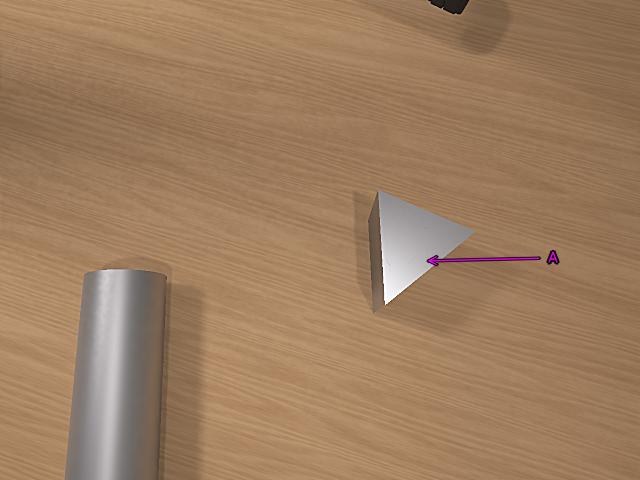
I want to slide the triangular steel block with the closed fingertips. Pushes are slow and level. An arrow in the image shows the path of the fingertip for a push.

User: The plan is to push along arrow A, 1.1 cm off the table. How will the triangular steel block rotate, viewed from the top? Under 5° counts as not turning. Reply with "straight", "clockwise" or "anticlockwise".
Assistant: anticlockwise
